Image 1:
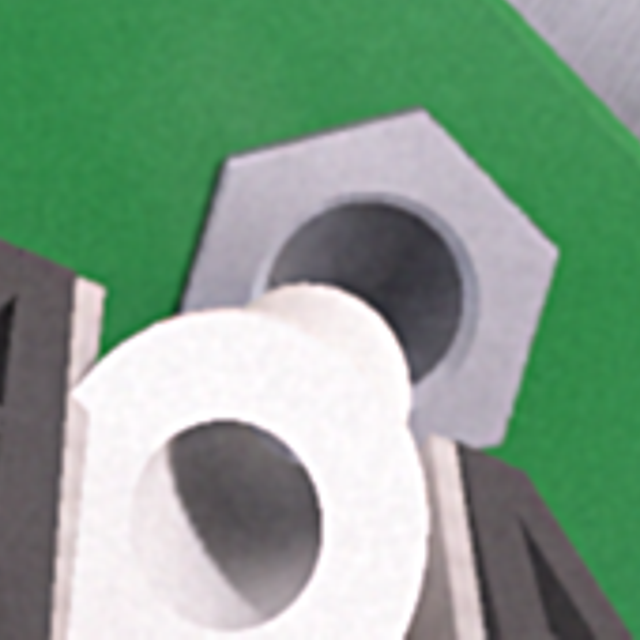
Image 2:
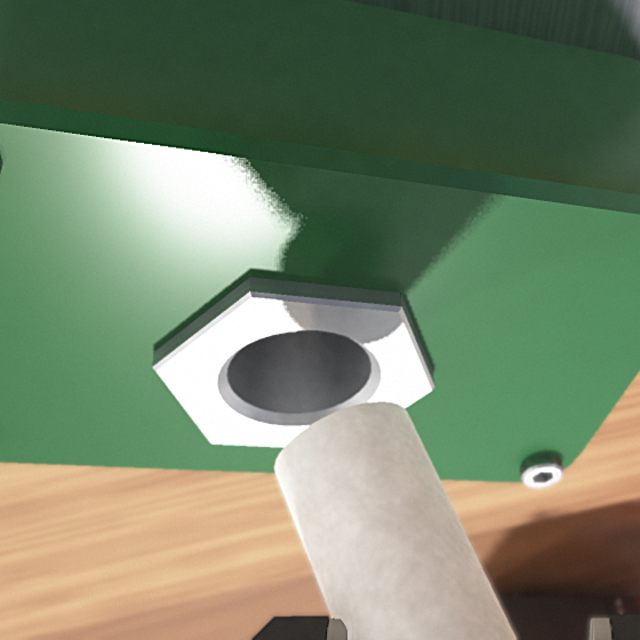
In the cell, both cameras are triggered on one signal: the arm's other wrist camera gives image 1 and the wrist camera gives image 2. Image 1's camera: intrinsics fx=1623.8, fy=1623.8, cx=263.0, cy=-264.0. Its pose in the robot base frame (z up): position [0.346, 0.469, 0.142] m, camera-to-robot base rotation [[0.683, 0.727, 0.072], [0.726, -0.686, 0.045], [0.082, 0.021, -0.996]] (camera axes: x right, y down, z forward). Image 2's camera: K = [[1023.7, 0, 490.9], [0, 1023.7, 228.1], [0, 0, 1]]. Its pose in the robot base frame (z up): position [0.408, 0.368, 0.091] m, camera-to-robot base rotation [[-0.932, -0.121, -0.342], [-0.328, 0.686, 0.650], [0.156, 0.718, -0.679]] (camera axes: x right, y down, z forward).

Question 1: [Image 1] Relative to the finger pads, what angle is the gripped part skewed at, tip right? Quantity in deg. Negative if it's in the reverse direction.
26

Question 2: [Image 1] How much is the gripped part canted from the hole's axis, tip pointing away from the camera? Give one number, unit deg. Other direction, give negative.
17

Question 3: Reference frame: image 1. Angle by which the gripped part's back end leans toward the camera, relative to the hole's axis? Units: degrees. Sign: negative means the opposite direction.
17

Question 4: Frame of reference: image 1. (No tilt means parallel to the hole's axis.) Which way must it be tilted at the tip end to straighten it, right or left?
left

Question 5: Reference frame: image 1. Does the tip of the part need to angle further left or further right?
Further left

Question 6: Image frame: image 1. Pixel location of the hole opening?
[366, 306]

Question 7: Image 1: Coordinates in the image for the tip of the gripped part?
[307, 390]

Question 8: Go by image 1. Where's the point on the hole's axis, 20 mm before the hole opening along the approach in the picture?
[416, 432]

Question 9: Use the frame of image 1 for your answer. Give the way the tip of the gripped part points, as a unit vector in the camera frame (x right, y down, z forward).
[0.13, 0.22, 0.97]

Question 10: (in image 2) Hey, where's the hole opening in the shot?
[300, 381]

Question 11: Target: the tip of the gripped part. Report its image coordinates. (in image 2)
[343, 443]

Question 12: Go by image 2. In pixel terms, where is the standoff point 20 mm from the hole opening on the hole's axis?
[307, 568]

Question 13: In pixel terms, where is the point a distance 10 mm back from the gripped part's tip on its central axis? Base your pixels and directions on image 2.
[385, 540]

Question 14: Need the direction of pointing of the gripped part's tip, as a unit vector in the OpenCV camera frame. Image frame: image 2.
[-0.44, -0.73, 0.53]

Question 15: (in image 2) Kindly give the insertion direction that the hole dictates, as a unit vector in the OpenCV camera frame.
[-0.16, -0.72, 0.68]

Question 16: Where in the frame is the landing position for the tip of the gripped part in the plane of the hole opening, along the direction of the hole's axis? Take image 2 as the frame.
[337, 353]

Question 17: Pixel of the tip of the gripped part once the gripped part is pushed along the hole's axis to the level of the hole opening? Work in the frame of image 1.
[291, 328]

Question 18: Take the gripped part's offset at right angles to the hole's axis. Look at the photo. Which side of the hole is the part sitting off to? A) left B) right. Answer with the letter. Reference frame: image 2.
B

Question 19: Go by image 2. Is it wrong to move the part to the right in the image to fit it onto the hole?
Yes
